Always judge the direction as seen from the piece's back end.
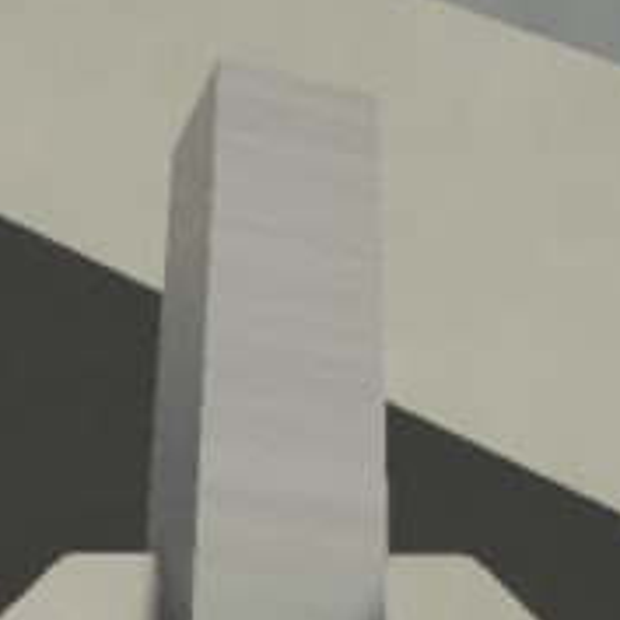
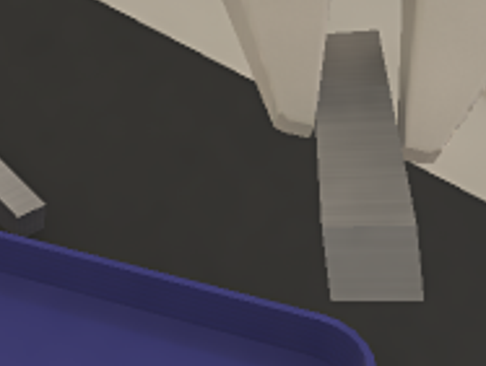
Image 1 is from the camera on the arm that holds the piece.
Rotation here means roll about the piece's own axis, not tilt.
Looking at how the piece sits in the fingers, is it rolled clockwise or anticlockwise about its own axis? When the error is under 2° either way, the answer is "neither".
clockwise
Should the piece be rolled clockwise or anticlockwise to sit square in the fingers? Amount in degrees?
anticlockwise, 20°
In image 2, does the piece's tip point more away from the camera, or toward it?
toward
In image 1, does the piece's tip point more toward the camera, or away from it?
away
